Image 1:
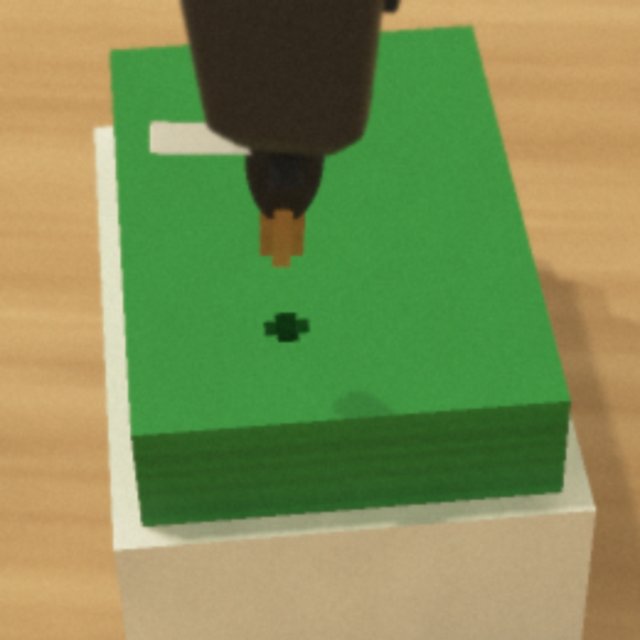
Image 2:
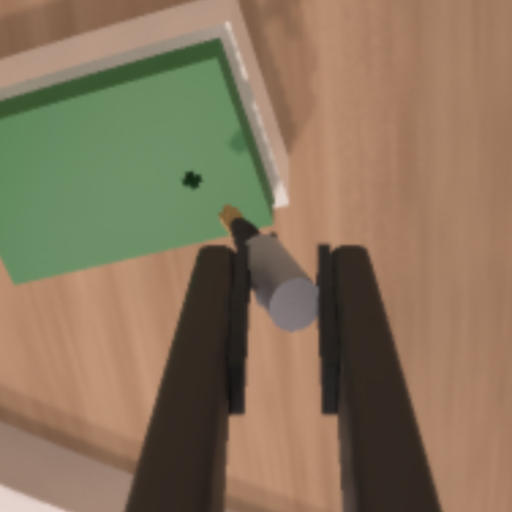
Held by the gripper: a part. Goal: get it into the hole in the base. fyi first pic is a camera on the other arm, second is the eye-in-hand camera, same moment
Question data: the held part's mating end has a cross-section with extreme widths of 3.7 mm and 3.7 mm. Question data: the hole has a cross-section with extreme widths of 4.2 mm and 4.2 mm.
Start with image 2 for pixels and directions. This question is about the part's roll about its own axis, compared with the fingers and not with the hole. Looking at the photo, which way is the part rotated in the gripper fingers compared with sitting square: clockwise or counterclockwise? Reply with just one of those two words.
counterclockwise
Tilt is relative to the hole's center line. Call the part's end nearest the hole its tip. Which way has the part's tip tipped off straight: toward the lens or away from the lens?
Away from the lens, by 11°.
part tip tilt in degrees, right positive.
-18
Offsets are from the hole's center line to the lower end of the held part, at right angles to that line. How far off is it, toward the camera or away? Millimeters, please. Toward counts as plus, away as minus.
+2.9 mm
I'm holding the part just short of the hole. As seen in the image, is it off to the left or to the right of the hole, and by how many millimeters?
To the right, 7.8 mm
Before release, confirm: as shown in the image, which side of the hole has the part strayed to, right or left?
Right
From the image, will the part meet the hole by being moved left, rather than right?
Yes
